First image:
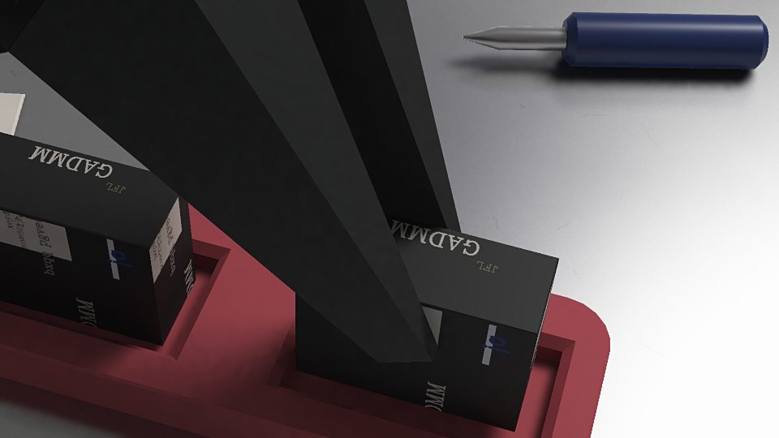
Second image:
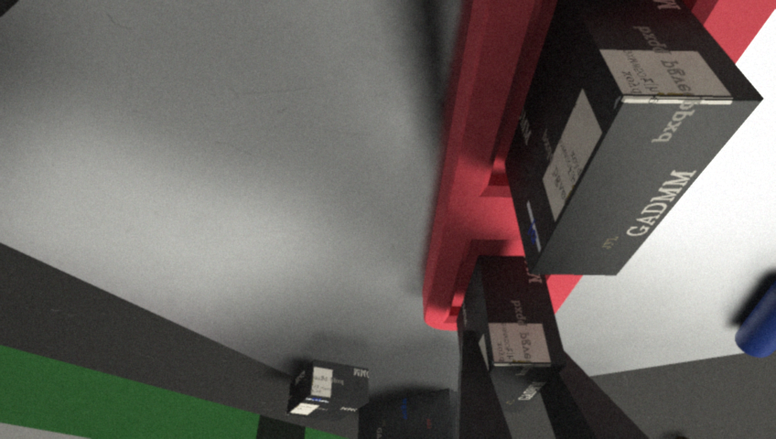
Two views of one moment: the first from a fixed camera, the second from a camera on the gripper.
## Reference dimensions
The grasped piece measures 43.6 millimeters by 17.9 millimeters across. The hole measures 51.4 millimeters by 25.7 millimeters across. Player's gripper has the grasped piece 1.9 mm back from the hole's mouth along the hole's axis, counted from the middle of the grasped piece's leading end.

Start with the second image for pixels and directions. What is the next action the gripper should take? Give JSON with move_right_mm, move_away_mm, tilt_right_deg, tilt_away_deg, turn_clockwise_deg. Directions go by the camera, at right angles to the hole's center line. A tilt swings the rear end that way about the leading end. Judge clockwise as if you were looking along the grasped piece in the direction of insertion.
{"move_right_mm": 1.7, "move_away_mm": 1.6, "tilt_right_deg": 0, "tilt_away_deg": 0, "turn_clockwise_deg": 0}
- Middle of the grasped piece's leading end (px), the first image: (416, 364)
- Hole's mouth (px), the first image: (423, 363)
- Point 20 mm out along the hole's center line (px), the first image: (431, 302)
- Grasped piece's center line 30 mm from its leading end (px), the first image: (428, 269)
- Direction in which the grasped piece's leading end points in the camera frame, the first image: [-0.05, 0.65, 0.76]
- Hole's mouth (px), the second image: (497, 288)
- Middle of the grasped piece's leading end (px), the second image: (493, 291)
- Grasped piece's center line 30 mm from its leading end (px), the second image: (508, 385)
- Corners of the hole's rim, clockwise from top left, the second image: (472, 243), (562, 244), (516, 321), (448, 320)
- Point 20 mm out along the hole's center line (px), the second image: (507, 346)
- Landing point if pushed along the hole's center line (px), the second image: (492, 286)
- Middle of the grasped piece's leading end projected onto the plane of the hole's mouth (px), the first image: (415, 369)

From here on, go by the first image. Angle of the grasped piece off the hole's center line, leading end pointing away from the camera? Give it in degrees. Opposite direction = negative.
0
